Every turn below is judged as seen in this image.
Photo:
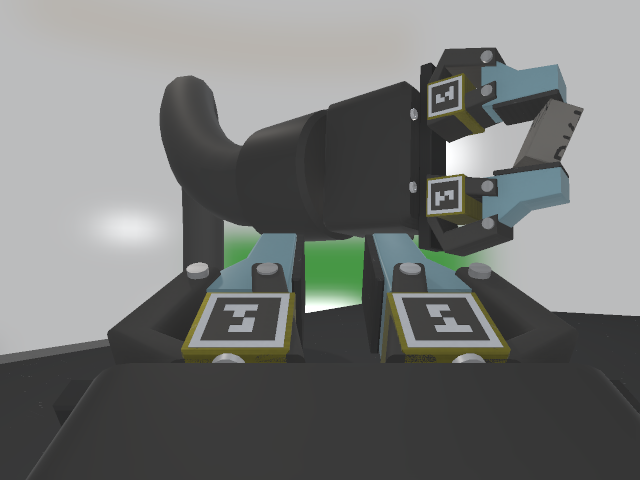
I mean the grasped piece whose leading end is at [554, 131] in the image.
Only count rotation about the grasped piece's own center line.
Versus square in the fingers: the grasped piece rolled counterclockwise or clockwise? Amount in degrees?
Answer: 23° clockwise
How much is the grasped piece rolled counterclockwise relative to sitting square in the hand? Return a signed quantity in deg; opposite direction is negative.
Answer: -23
